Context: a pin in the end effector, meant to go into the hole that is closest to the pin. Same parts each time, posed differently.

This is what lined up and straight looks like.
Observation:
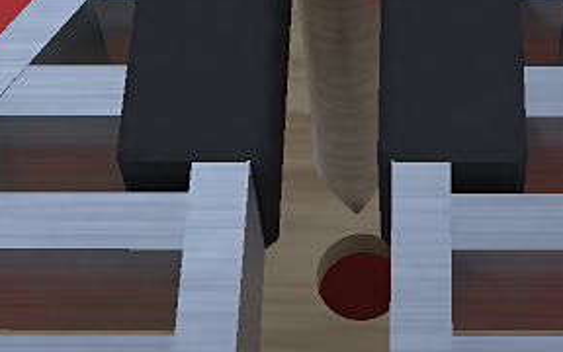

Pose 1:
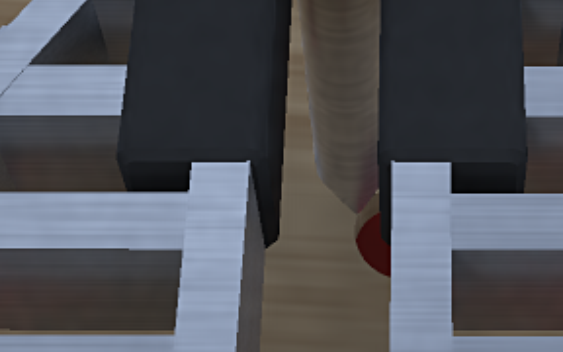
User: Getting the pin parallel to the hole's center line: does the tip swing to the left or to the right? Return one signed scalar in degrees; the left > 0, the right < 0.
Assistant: 3

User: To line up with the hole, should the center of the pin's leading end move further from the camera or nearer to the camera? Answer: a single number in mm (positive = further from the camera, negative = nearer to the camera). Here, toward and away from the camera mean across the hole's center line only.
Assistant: -1.6

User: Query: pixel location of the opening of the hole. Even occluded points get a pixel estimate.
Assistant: (403, 231)

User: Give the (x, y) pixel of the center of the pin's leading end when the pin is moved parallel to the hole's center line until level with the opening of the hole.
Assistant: (356, 209)

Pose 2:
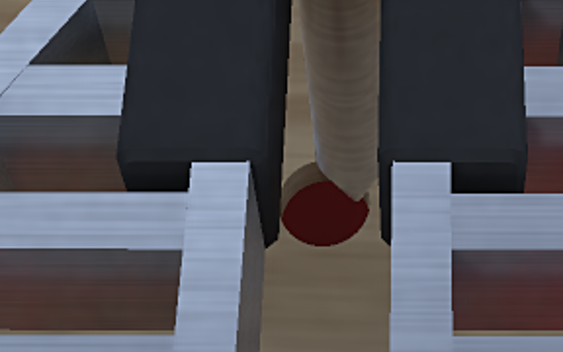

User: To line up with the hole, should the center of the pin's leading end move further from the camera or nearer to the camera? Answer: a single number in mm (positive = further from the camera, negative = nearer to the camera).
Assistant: 3.1

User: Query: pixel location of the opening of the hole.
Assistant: (324, 202)

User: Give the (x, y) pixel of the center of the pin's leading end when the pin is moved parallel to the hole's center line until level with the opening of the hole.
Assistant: (359, 234)

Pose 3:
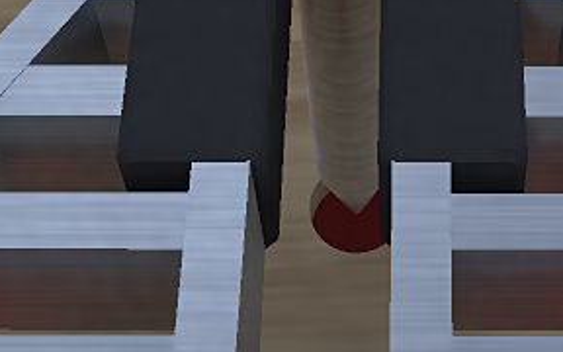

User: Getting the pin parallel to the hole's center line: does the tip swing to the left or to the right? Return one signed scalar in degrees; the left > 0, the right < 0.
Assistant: 0

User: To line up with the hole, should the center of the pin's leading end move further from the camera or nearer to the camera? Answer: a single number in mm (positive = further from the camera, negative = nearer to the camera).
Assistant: 1.3

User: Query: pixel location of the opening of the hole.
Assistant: (357, 206)

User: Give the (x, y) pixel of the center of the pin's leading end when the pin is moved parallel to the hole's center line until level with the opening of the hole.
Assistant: (358, 222)

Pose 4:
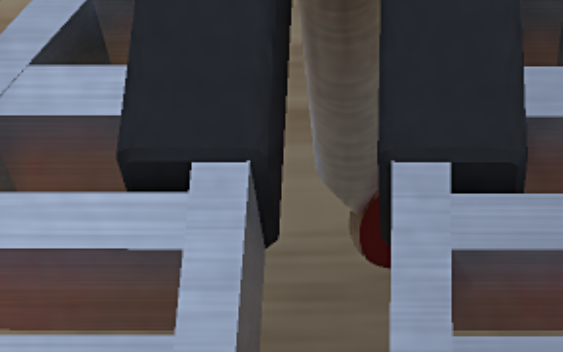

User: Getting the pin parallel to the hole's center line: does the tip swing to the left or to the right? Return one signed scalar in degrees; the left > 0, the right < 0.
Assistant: -10

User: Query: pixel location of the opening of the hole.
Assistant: (395, 220)

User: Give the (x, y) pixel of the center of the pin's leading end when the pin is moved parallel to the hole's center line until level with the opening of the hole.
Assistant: (366, 220)

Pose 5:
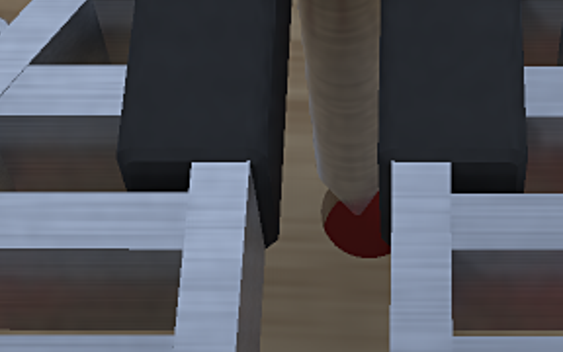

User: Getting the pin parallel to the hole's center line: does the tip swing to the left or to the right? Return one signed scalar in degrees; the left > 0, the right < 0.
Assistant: 0

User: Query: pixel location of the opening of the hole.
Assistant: (369, 211)

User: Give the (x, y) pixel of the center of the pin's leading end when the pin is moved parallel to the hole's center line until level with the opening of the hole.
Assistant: (357, 212)

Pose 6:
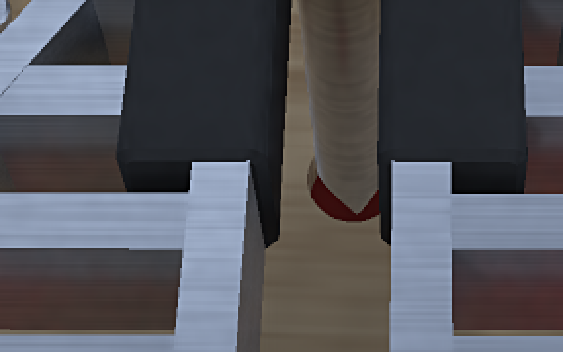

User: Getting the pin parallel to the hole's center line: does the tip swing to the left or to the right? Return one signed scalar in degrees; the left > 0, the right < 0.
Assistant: 0

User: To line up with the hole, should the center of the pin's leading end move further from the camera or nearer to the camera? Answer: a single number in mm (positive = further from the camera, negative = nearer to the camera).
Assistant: 3.8

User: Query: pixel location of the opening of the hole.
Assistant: (354, 177)

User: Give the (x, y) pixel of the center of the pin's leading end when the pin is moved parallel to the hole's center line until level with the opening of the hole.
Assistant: (357, 222)
